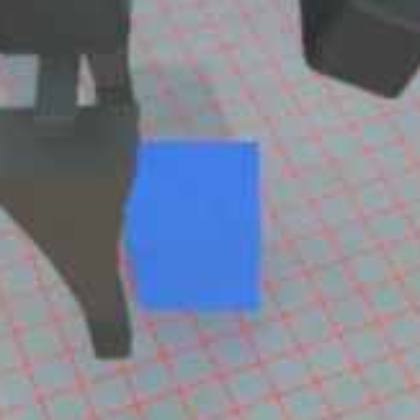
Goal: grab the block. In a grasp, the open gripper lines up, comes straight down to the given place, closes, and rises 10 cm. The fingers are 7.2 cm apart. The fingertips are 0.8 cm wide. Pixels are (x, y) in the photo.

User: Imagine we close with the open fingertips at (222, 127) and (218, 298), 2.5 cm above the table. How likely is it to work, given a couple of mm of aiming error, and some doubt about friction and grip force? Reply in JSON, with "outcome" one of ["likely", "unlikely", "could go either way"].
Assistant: {"outcome": "likely"}
